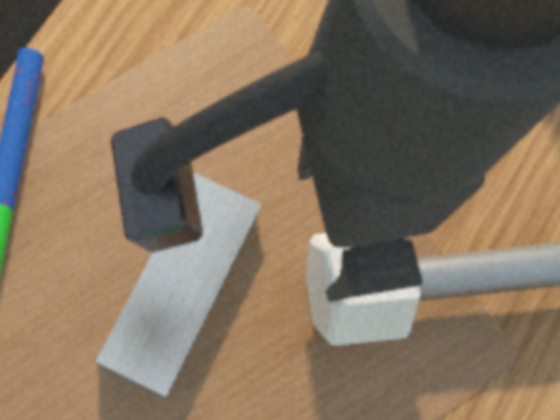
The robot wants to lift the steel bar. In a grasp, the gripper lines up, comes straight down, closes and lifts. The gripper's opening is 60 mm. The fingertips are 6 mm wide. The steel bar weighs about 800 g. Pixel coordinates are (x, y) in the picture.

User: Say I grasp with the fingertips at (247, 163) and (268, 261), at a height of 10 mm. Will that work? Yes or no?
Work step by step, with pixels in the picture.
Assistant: Way in: clear.
The fingers overlap it by 10 mm from their tips.
They only catch its edge, so the first finger pushes it aside.
Answer: No
